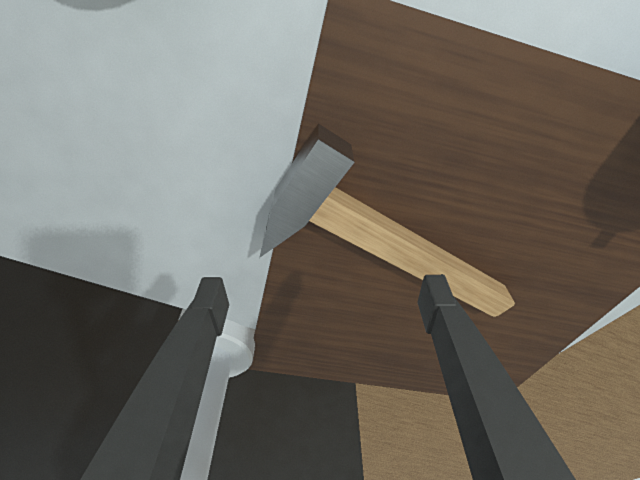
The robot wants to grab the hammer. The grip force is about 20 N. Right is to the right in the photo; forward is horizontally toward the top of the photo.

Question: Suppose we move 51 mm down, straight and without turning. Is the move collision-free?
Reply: Yes

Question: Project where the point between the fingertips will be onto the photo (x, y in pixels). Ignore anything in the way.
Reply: [322, 221]

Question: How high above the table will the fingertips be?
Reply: 74 mm

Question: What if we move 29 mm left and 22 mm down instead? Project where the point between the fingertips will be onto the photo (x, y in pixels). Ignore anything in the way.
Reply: [261, 256]

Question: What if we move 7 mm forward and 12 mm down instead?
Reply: [322, 259]

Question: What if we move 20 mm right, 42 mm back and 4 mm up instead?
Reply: [361, 354]

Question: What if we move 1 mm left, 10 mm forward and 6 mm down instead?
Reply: [321, 264]
